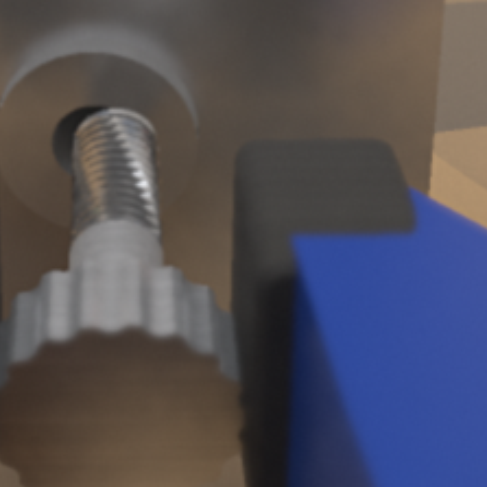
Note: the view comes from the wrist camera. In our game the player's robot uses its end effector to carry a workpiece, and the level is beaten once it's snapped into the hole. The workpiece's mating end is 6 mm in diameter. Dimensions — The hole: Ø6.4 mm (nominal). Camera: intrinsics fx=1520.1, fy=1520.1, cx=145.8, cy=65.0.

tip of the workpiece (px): (115, 141)
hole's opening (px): (95, 144)
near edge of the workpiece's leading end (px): (120, 107)
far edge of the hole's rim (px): (90, 182)
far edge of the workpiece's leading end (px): (111, 175)
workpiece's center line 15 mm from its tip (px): (116, 281)
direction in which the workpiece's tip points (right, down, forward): [-0.02, -0.53, 0.85]
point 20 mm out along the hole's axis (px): (73, 299)
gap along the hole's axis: 4.2 mm
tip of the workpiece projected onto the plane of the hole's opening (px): (119, 114)
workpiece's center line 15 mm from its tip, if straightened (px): (102, 258)
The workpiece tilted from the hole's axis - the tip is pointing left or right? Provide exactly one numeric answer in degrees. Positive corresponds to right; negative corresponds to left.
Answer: -4
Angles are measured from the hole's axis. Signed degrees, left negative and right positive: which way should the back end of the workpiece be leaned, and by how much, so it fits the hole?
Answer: -4°
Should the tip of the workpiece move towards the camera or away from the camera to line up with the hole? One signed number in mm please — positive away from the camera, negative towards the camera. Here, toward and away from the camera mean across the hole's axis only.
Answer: 2.7
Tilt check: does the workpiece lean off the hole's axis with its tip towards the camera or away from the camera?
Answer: towards
